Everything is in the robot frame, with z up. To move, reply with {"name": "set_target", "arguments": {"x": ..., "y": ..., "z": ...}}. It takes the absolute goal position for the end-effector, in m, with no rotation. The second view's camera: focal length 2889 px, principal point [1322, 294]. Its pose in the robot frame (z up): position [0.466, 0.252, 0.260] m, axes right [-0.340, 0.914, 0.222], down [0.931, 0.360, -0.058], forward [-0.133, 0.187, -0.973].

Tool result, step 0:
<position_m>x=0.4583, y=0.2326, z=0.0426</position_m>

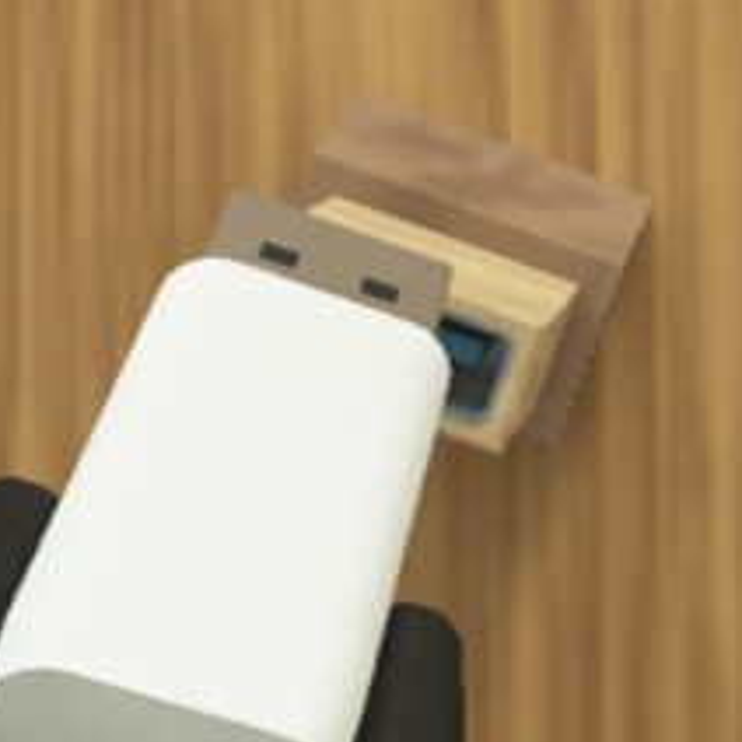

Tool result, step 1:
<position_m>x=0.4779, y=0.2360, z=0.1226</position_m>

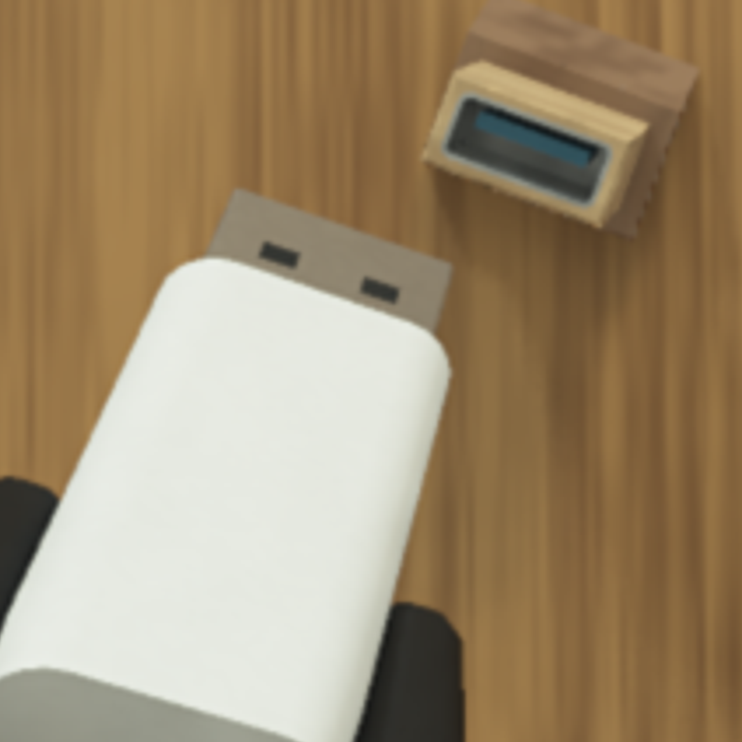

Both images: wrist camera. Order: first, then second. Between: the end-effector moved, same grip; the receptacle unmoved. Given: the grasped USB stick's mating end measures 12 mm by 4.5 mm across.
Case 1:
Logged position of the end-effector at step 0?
x=0.4583, y=0.2326, z=0.0426
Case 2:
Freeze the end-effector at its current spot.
{"name": "set_target", "arguments": {"x": 0.4779, "y": 0.2360, "z": 0.1226}}
